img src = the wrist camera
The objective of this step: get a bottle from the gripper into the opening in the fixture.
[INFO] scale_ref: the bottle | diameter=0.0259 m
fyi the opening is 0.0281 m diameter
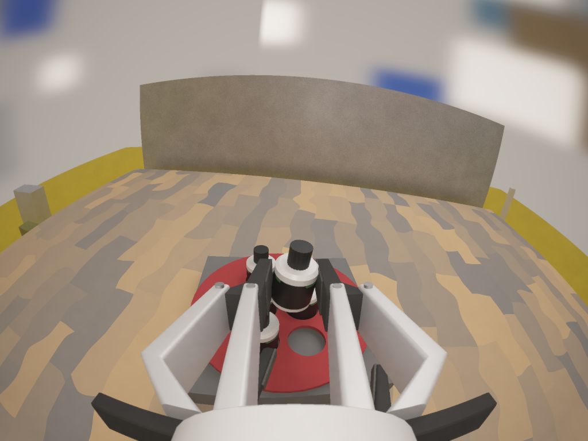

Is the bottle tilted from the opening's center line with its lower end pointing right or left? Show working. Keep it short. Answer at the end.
Lower end at (290, 299)
30 mm back along its center line: (298, 263)
If it were straight, that would be at (293, 262)
The difference has a component of 4.2 px right
At about 1.75 px/mm, that's 4.2 / 1.75 = 2.4 mm
Its tail end leans asin(2.4 / 30) = 5° that way, so its lower end points left
Final answer: Left
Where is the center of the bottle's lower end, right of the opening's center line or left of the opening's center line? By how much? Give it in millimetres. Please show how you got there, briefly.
Lower end at (290, 299), opening at (306, 340)
Gap along the axis ≈ 36.7 mm
Pushed straight in, it lands at (286, 332)
Its miss has a component of 20.9 px left
Scale that way ≈ 1.36 px/mm
Offset = 20.9 / 1.36 = 15.4 mm
Final answer: 15.4 mm left
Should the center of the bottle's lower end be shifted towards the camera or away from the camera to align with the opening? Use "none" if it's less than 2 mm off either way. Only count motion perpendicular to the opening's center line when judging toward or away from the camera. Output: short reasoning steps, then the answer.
Lower end at (290, 299), opening at (306, 340)
Gap along the axis ≈ 36.7 mm
Pushed straight in, it lands at (286, 332)
Its miss has a component of 4.8 px away from the camera
Scale that way ≈ 1.06 px/mm
Offset = 4.8 / 1.06 = 4.5 mm
Final answer: Towards
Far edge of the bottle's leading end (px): (292, 288)
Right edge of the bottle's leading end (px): (306, 302)
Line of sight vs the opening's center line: 35°
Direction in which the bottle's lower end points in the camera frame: [-0.16, 0.87, 0.46]
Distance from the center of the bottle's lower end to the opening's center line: 16.0 mm
